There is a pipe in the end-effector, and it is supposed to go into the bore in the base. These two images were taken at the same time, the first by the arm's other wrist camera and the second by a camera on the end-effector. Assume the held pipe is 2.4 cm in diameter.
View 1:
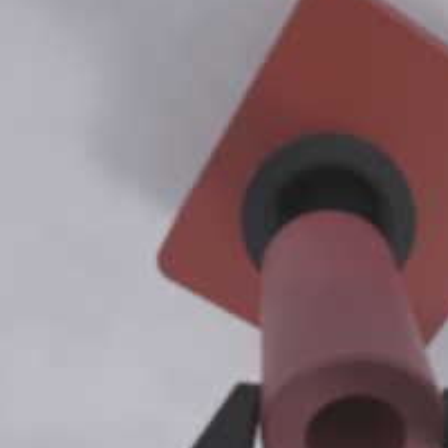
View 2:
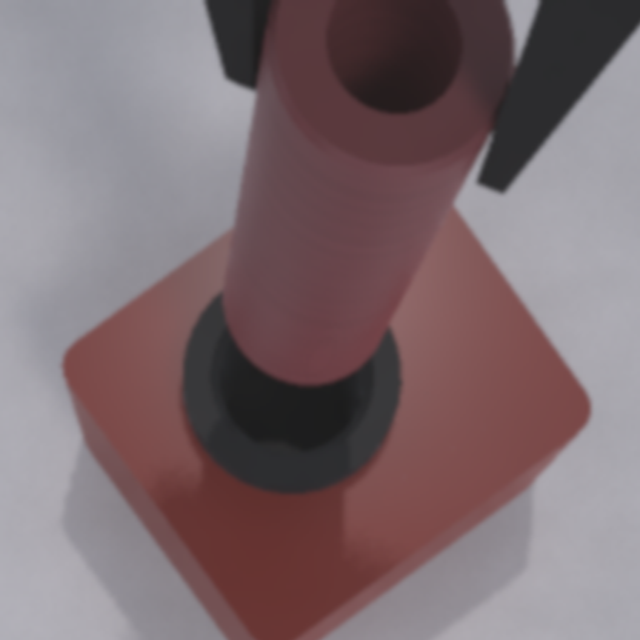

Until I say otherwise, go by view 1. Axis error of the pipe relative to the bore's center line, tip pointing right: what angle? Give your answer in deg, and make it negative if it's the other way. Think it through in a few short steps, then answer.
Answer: Tip at x=328, y=274
50 mm back along its center line: x=353, y=424
If it were straight, that would be at x=325, y=423
The difference has a component of 27.7 px right
At about 7.75 px/mm, that's 27.7 / 7.75 = 3.6 mm
Its rear end leans asin(3.6 / 50) = 4° that way, so its tip points left
=> -4
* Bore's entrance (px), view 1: x=328, y=225
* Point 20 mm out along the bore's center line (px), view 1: x=328, y=260
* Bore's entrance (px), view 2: x=292, y=376
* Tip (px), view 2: x=307, y=298
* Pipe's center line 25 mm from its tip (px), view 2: x=339, y=204
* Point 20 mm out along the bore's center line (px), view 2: x=303, y=320
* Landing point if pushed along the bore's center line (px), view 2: x=292, y=376
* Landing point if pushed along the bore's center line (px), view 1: x=328, y=225
